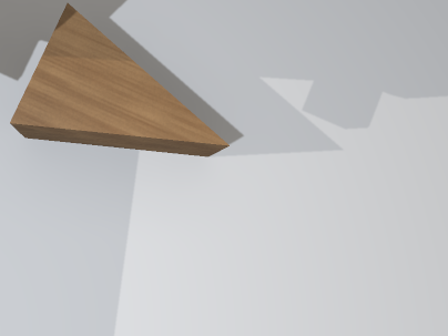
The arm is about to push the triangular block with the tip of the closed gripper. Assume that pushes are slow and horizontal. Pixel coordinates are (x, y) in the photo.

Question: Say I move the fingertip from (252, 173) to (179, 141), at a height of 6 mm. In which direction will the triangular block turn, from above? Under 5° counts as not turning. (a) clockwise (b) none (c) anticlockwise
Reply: b
